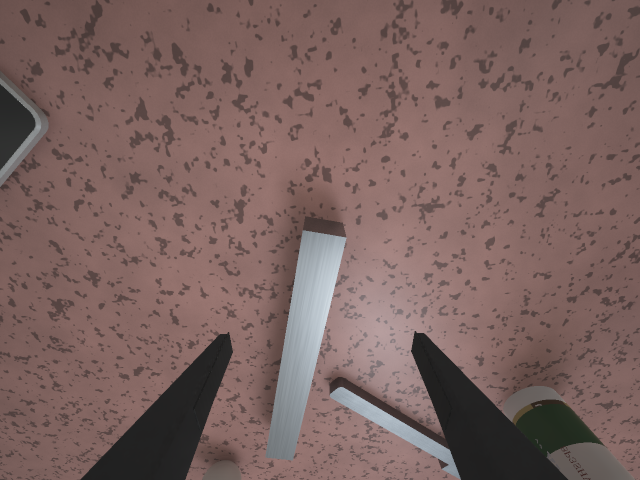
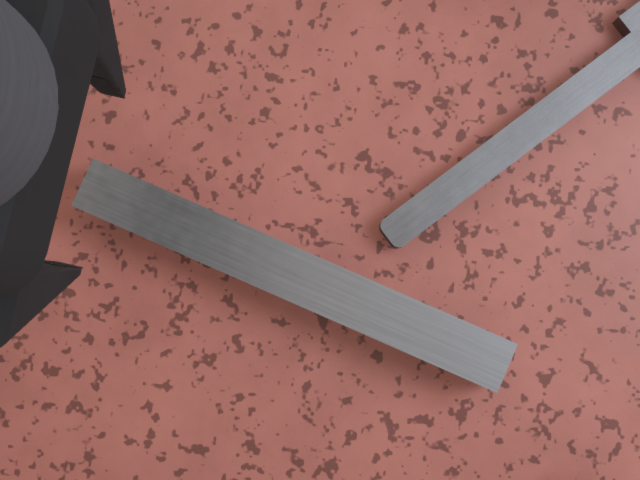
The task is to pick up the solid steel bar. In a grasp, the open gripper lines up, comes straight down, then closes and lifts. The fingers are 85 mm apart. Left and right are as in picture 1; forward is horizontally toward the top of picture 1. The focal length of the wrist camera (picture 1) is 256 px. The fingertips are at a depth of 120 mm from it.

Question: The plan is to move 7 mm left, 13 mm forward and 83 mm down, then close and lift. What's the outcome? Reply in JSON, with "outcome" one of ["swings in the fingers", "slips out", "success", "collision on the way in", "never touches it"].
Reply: {"outcome": "swings in the fingers"}

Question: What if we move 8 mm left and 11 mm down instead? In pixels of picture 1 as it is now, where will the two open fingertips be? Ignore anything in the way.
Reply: (222, 325) and (390, 324)

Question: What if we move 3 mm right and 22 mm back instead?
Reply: (243, 375) and (412, 374)

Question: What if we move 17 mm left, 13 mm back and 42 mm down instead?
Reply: (228, 307) and (361, 307)

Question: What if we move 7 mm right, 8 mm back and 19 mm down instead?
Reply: (257, 327) and (412, 326)
